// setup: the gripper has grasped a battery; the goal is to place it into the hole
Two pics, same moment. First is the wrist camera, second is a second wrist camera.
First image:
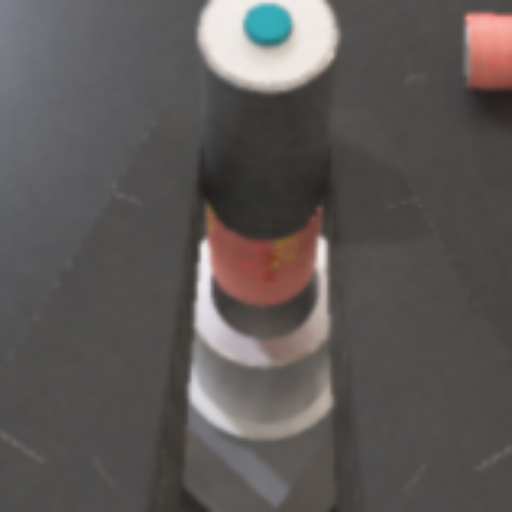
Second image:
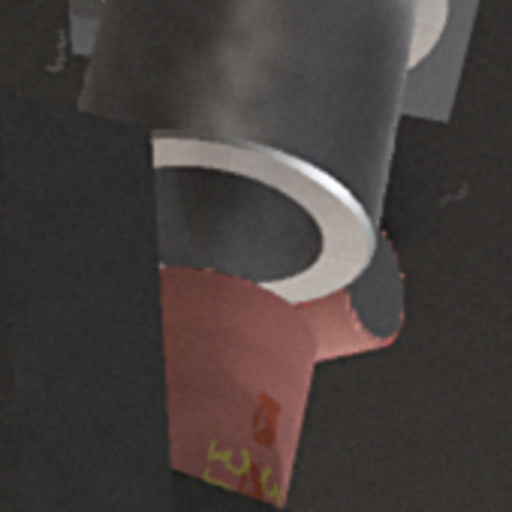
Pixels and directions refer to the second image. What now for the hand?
Shift the battery 1.1 mm left and 0.7 mm to the near side. Then push it straight in.
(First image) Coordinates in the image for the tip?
(263, 252)
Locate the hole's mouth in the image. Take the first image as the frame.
(264, 284)
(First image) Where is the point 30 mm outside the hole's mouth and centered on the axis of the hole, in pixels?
(267, 165)
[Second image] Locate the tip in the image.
(211, 321)
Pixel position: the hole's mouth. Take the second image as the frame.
(215, 227)
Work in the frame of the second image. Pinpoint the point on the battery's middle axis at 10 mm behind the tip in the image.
(179, 456)
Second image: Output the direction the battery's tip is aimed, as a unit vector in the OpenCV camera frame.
[0.20, -0.91, 0.35]
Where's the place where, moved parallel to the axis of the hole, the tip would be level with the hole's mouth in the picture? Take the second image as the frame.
(229, 235)
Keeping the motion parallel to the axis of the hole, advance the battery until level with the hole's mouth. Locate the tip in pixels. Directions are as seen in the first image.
(262, 275)
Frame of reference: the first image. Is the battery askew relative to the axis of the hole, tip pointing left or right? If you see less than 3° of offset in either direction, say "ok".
ok
